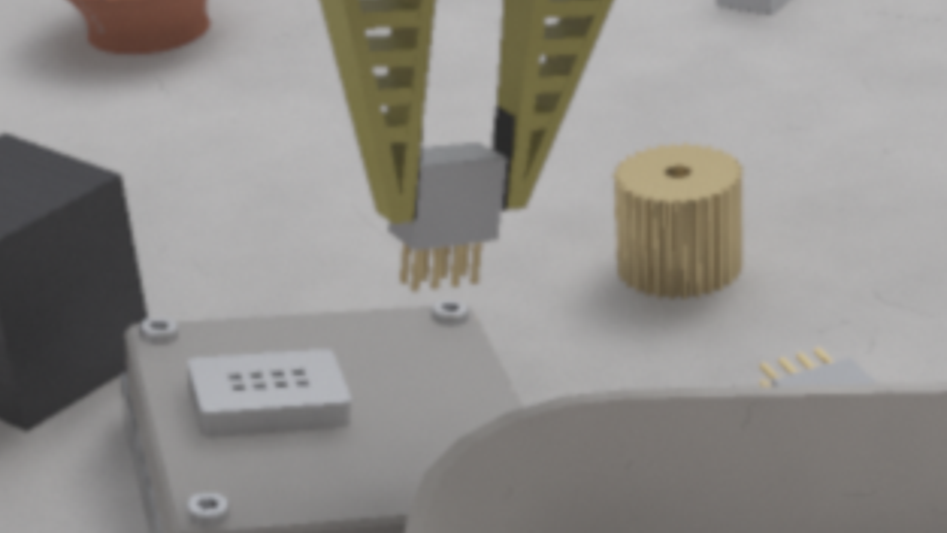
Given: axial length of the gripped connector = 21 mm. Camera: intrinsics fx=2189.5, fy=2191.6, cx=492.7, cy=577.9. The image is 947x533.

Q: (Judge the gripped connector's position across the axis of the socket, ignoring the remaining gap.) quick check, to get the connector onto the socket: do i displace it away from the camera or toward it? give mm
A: away from the camera, 9.1 mm

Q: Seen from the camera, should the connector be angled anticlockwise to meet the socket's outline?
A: No

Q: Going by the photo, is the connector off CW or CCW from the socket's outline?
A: It's off 15° CCW.

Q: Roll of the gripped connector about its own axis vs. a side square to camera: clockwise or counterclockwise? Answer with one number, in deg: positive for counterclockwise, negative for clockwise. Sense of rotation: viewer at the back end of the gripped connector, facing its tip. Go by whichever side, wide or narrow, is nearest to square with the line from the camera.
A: 31

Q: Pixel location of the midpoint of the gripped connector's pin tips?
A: [439, 283]

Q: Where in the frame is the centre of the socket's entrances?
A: [268, 379]

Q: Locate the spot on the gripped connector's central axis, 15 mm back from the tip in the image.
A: [447, 190]

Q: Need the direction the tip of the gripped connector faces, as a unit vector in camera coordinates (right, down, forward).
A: [-0.09, 0.87, 0.48]

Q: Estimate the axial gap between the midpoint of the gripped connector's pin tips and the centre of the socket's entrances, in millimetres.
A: 23.7

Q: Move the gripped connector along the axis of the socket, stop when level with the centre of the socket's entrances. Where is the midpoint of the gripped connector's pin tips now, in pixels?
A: [431, 415]

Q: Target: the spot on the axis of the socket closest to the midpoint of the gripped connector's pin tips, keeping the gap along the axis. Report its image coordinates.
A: [269, 248]

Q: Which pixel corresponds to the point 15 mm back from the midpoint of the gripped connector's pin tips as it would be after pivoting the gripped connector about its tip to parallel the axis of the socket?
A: [444, 194]
